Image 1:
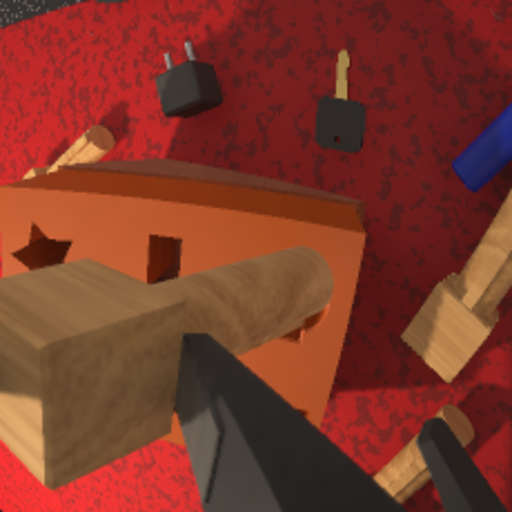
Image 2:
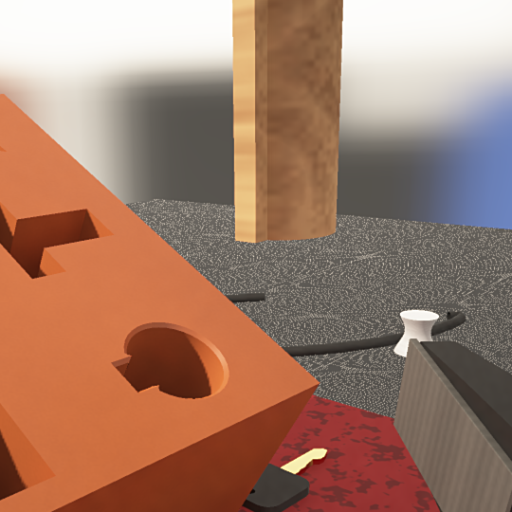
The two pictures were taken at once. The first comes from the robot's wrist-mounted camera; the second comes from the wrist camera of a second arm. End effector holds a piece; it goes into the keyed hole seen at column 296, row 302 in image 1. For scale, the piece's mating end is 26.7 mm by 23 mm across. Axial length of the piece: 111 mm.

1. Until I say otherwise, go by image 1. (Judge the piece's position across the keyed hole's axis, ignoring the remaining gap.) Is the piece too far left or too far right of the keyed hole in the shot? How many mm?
Right, 2 mm
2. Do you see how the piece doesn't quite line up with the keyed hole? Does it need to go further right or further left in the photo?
It needs to go further left.
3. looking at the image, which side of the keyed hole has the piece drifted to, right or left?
right
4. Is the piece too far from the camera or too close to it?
Too close to the camera, by 21 mm.
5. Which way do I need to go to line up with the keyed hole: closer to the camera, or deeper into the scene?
Deeper into the scene.
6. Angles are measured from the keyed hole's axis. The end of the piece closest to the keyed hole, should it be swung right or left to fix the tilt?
It should be swung left.
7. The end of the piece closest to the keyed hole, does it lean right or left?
It leans right.
